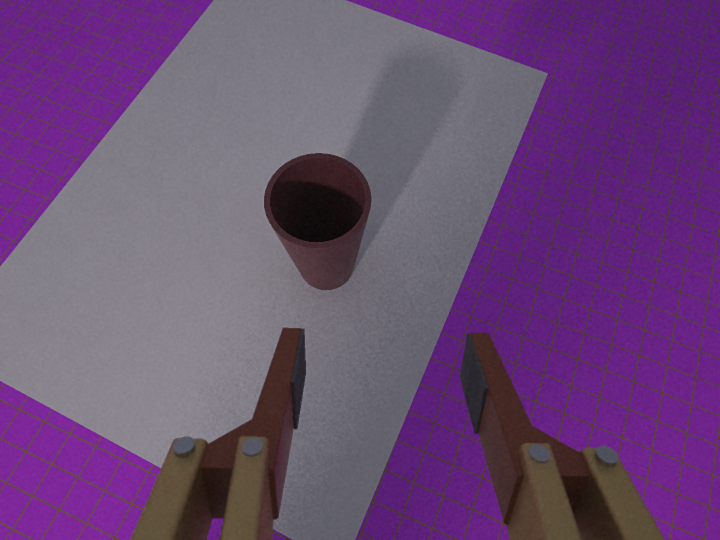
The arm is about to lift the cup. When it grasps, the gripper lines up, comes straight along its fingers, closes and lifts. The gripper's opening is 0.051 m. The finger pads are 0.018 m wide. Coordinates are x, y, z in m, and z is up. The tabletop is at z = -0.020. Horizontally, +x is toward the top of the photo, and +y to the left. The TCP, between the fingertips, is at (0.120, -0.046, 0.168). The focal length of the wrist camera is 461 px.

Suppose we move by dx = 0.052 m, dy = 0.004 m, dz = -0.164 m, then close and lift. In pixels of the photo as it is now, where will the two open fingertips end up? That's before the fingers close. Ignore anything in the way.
(324, 319) and (398, 321)

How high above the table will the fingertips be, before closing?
0.024 m

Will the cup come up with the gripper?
No.

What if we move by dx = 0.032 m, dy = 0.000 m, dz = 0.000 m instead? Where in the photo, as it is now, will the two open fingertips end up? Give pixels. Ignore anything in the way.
(307, 258) and (454, 262)

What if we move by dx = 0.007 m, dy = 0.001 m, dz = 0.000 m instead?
(303, 328) and (458, 332)
